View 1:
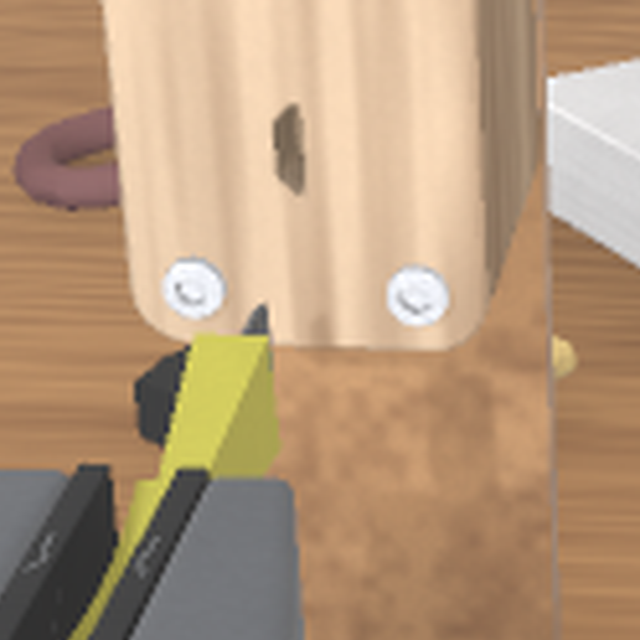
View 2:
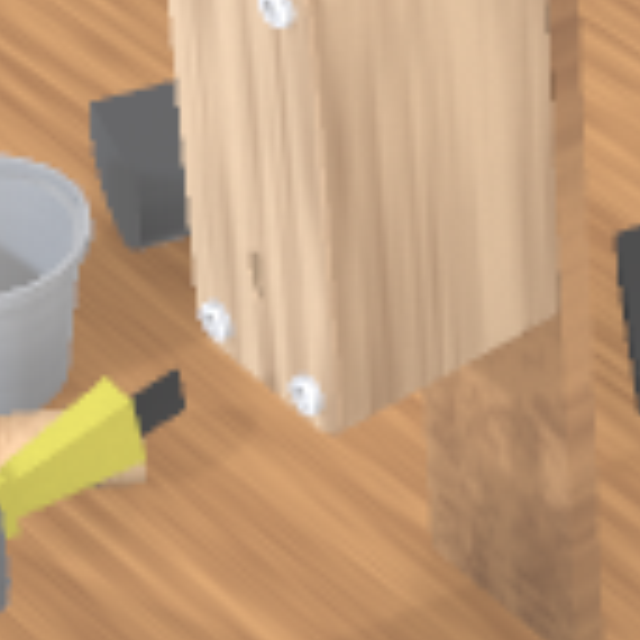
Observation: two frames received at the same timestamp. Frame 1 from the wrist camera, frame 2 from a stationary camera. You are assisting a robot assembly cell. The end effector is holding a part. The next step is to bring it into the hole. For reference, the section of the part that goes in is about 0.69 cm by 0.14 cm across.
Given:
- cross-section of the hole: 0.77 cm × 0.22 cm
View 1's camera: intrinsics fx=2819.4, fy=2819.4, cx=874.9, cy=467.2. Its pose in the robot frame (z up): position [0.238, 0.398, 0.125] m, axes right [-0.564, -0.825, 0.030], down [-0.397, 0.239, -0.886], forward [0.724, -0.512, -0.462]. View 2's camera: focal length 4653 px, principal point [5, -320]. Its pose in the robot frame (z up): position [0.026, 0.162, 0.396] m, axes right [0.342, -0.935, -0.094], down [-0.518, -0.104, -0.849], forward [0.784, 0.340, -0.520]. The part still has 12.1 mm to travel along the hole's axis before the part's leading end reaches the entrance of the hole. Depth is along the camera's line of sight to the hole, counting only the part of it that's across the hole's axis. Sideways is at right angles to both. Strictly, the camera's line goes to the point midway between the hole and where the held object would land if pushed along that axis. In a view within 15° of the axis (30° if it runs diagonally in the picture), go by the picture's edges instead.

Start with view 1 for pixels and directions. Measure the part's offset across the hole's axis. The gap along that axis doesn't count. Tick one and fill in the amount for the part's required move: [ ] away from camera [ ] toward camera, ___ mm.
Toward camera, 9.4 mm
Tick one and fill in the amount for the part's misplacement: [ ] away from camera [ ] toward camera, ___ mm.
Away from camera, 9.4 mm
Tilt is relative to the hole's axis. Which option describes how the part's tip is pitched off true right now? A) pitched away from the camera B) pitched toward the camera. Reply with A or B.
B
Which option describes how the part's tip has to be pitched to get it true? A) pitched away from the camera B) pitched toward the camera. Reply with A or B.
A
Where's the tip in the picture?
[261, 337]
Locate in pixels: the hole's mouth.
[288, 151]
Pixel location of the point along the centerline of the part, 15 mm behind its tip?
[215, 445]
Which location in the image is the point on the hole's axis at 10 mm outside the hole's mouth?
[261, 198]
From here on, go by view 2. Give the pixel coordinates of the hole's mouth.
[254, 275]
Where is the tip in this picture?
[179, 385]
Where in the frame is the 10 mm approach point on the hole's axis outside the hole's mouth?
[187, 310]
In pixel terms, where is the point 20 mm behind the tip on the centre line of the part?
[43, 471]
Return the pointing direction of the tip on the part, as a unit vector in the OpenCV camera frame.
[0.82, -0.45, 0.36]
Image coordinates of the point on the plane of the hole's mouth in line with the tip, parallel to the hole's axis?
[259, 342]
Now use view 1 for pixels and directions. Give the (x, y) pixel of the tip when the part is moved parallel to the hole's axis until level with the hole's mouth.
[293, 274]
